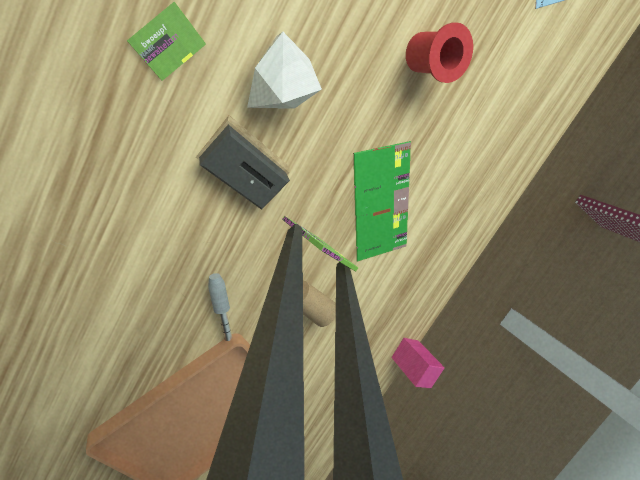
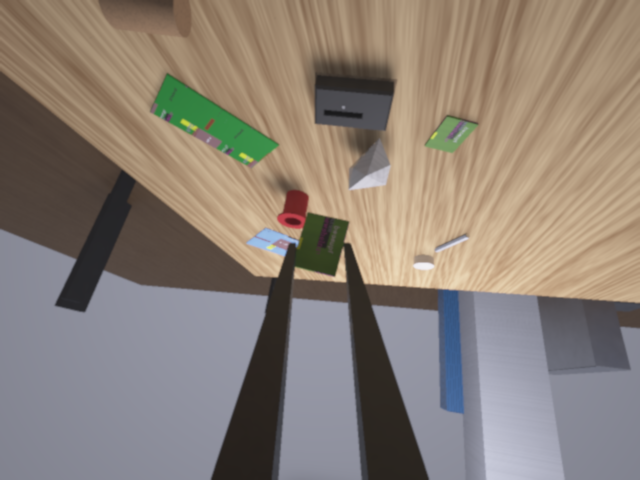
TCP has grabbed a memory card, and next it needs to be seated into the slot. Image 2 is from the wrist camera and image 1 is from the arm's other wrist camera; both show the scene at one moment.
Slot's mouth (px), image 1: [257, 176]
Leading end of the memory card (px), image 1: [300, 228]
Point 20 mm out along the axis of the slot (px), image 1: [262, 190]
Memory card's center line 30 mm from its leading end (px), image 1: [338, 257]
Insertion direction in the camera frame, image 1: [-0.27, -0.56, 0.78]
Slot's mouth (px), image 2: [342, 114]
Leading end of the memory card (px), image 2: [328, 217]
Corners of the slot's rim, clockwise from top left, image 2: [324, 110], [362, 113], [361, 118], [324, 114]
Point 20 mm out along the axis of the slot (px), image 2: [340, 132]
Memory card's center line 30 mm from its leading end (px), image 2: [314, 268]
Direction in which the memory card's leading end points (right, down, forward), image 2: [0.26, -0.92, 0.30]
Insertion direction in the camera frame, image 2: [0.13, -0.81, 0.57]
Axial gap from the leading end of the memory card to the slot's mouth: 78.0 mm
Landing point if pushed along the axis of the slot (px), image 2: [341, 131]
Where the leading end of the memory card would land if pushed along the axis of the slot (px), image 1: [271, 161]
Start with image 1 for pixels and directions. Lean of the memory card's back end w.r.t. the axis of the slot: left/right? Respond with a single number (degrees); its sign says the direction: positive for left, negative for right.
-18
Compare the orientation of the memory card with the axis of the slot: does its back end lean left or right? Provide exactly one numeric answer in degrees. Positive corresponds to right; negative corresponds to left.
18
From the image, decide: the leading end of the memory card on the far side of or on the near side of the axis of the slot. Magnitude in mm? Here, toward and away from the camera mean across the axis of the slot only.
Near side, 6.2 mm
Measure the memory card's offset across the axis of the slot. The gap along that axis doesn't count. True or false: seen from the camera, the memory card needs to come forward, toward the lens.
False
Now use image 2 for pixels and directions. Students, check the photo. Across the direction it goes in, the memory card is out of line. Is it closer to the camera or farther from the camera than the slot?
Farther
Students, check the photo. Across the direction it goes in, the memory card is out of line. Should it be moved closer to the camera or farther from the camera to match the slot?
Closer
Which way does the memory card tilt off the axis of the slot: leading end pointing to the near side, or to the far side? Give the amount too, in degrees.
Near side, 16 degrees
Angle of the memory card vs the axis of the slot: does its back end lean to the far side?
Yes
